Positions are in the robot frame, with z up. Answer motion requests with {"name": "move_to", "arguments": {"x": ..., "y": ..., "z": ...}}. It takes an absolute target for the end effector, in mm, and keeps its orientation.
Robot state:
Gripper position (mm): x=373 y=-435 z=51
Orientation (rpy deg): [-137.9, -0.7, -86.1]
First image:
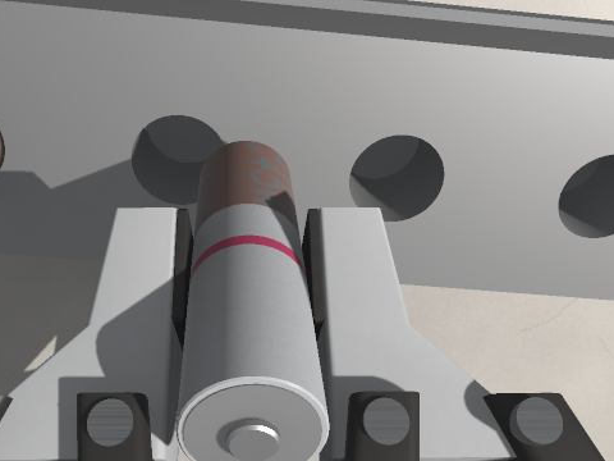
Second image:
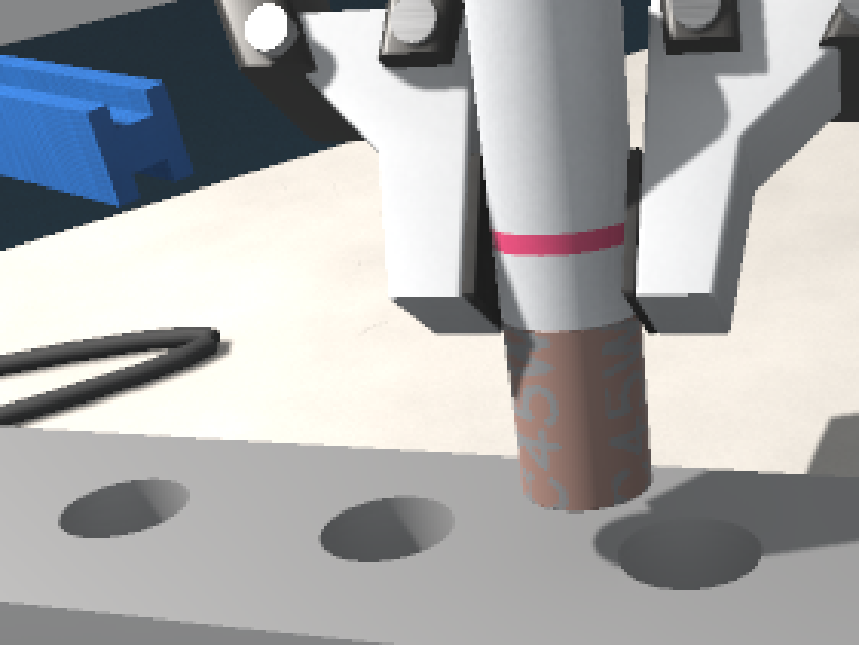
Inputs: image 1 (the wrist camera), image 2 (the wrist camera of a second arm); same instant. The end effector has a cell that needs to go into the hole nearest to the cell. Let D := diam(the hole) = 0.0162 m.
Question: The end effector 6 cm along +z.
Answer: {"name": "move_to", "arguments": {"x": 373, "y": -435, "z": 111}}
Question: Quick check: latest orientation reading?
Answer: [-137.9, -0.7, -86.1]
